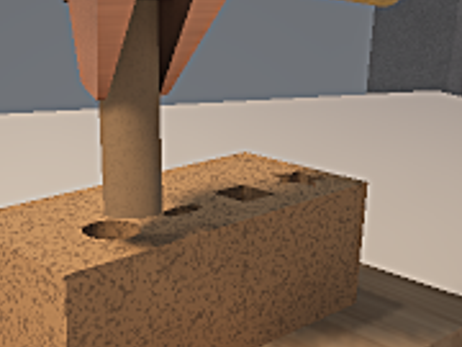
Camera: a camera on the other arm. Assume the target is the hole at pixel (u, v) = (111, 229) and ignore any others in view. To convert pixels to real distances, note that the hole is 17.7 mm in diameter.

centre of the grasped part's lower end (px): (133, 212)
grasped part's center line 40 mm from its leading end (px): (128, 65)
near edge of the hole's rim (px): (111, 239)
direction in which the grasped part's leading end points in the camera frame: [0.03, 0.97, 0.25]
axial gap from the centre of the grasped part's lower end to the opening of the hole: 9 mm
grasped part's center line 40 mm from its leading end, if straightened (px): (132, 66)
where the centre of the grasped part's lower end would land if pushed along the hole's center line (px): (133, 243)
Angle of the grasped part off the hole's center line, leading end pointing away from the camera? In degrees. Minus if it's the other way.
-6
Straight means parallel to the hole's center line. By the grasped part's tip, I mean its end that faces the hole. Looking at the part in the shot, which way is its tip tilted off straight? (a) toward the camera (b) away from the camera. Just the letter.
a
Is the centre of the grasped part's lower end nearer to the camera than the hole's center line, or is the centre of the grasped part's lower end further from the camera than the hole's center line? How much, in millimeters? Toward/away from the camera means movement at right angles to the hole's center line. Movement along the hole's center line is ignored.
Unclear from this view: probably between 16 mm nearer and 6 mm nearer. A closer look or another angle would help.
